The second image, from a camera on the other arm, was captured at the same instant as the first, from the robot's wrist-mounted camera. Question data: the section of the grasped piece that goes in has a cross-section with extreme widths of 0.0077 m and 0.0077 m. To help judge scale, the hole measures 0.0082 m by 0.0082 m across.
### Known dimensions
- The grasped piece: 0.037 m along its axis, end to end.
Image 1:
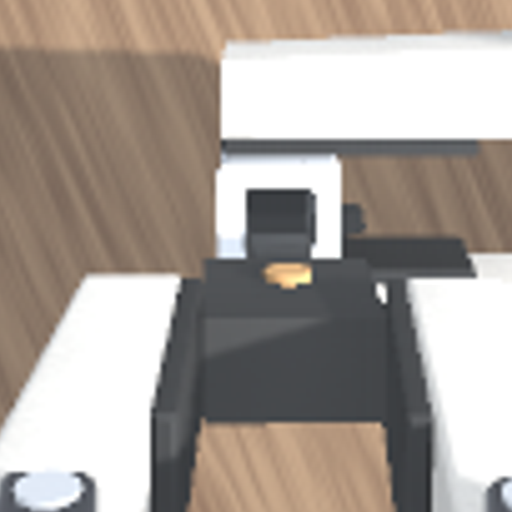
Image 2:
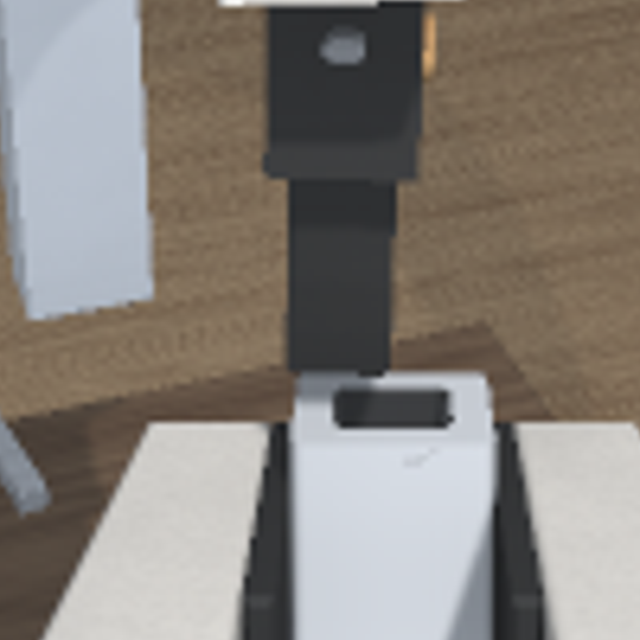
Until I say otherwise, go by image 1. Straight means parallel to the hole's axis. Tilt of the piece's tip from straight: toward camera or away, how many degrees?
Away, 2°

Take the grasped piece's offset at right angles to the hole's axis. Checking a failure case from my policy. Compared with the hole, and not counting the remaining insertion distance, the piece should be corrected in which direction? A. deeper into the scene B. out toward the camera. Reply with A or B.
B

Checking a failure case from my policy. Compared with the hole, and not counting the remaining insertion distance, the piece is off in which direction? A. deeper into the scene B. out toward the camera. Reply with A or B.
A

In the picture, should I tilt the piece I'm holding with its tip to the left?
No

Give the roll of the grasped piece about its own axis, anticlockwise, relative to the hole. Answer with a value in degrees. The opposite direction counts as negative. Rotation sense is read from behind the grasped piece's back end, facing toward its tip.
0
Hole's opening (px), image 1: [279, 221]
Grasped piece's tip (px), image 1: [277, 262]
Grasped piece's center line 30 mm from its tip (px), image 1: [291, 346]
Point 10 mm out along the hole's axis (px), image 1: [280, 246]
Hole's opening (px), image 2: [392, 407]
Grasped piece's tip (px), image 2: [339, 357]
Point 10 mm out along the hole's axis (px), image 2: [392, 279]
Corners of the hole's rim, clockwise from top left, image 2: [339, 388], [445, 388], [448, 427], [336, 427]
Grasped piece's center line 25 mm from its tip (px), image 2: [347, 29]
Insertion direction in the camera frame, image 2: [0.00, 0.98, 0.22]
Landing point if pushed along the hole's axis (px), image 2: [339, 406]
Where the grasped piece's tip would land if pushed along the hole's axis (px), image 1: [277, 252]

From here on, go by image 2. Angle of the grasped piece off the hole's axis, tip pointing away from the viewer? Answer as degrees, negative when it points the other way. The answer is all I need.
2
